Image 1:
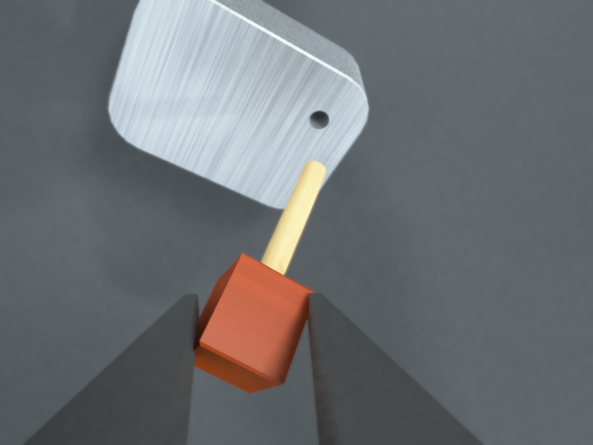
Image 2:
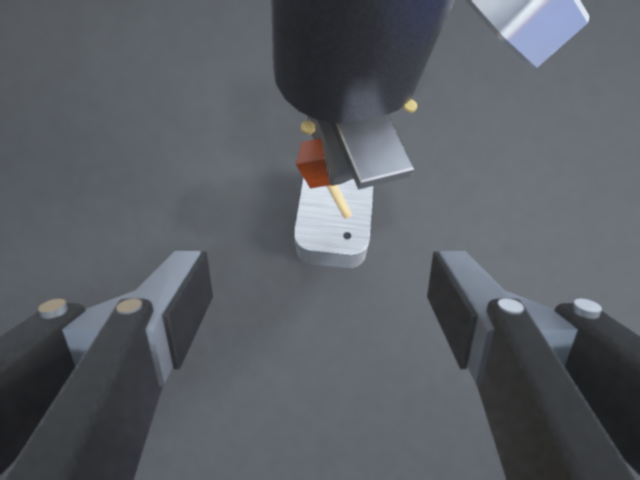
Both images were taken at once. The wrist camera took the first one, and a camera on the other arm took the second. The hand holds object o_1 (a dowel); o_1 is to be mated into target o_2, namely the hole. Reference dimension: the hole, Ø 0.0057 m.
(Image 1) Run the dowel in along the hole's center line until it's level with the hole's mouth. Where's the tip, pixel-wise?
[313, 122]

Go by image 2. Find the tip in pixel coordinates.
[347, 215]

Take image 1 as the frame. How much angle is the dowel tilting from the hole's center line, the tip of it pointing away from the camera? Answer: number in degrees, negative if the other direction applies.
-15

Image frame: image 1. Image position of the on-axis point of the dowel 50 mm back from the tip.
[231, 361]

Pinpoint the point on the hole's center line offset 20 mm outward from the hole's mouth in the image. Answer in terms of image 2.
[349, 220]

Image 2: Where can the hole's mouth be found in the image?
[347, 235]

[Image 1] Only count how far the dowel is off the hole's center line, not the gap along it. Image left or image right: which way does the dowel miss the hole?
Image left

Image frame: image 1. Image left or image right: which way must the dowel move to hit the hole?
Image right

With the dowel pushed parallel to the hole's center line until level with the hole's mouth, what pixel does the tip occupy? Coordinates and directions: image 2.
[345, 234]

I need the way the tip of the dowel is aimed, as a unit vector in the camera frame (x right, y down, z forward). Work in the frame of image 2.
[0.37, 0.57, 0.73]

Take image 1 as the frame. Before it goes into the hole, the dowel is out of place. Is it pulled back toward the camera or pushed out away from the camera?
Pushed out

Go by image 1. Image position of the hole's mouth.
[319, 120]

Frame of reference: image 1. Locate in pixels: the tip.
[315, 168]

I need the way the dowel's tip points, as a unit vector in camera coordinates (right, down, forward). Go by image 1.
[0.33, -0.77, 0.54]

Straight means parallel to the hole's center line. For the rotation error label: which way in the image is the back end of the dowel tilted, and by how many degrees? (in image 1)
Left, 20°

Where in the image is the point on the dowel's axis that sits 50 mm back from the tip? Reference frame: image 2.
[314, 152]
